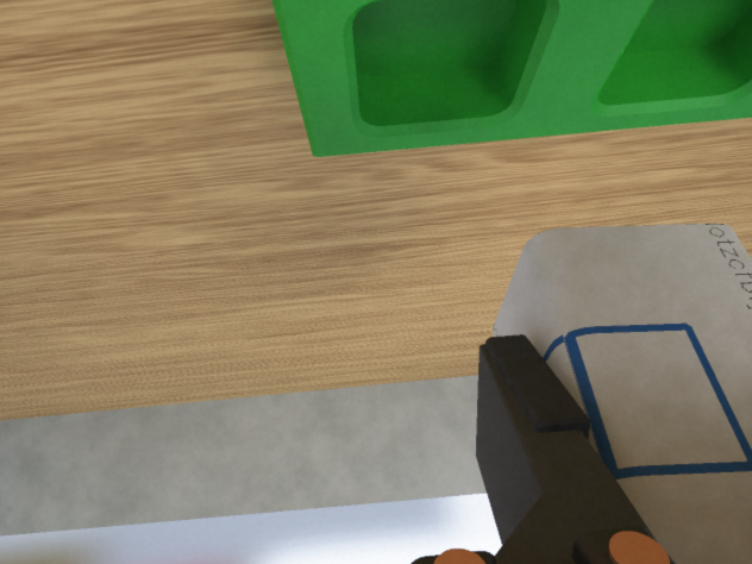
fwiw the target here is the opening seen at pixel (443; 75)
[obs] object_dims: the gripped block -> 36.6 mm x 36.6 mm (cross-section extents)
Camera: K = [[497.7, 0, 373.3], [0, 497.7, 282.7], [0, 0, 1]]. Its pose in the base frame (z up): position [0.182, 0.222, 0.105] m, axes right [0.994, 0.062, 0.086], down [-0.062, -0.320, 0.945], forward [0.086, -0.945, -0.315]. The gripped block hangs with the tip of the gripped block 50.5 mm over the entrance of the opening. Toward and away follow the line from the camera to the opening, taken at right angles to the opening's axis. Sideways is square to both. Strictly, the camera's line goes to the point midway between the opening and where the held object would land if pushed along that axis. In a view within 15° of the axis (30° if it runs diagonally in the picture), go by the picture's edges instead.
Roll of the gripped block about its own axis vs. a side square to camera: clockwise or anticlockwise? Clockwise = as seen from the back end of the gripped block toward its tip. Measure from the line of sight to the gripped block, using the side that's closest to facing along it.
clockwise
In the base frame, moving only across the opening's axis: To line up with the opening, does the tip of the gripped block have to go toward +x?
no
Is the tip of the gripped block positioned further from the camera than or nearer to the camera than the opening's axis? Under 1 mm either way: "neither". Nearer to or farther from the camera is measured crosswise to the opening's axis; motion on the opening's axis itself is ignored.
further
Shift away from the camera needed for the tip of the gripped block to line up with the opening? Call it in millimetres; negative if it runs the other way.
-12
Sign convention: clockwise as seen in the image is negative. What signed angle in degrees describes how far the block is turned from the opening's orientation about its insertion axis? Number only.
-3
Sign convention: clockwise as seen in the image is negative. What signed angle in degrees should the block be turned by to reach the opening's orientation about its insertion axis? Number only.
3
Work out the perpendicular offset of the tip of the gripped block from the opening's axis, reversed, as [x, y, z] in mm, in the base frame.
[-24.7, 1.7, 0.0]
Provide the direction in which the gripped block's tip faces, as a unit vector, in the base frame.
[0.06, -0.30, -0.95]
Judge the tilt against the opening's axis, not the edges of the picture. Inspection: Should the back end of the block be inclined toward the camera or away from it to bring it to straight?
The back end should be inclined 18° away from the camera.
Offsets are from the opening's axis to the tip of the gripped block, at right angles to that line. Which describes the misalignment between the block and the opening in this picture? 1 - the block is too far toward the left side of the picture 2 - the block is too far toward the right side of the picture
2
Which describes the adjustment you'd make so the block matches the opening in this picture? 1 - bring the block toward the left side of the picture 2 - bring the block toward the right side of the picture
1
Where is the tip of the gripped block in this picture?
(597, 286)
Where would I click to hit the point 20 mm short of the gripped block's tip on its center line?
(632, 379)
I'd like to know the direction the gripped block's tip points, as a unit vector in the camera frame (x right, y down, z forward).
[-0.04, -0.81, 0.59]
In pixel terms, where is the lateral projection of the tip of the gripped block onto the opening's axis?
(477, 291)
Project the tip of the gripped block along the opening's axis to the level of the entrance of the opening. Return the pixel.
(547, 77)
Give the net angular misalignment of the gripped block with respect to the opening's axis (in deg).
18
